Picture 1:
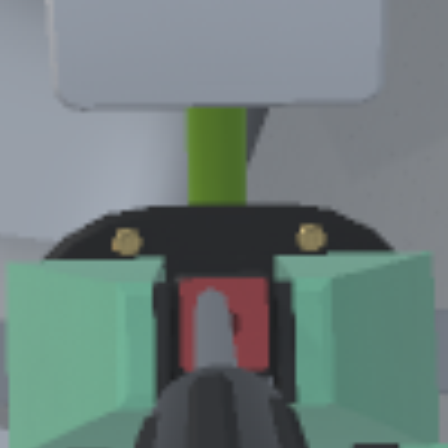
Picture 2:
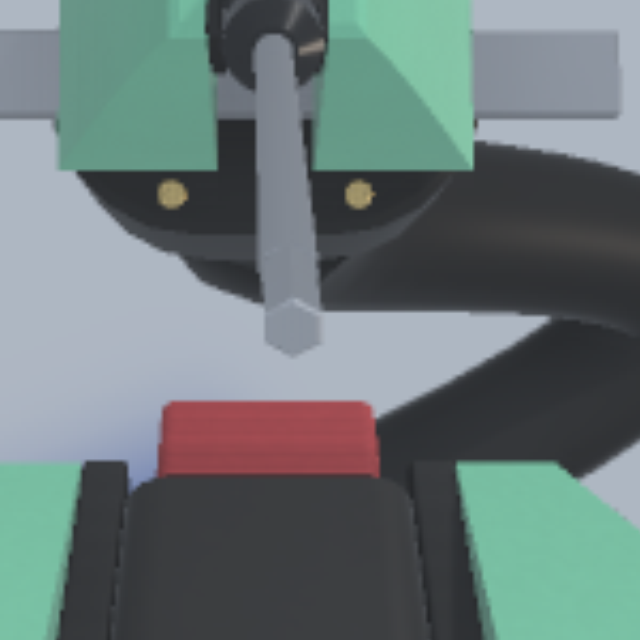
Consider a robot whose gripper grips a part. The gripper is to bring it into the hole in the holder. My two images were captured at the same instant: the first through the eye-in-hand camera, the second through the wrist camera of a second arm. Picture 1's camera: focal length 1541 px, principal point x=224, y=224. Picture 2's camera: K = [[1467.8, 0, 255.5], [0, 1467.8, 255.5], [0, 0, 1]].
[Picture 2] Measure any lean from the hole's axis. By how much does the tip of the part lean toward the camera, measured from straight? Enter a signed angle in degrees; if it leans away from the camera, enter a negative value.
11.5°
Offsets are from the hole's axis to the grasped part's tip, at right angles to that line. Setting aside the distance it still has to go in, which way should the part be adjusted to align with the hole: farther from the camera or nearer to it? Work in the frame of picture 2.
Farther
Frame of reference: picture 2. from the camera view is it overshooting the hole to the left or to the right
to the right
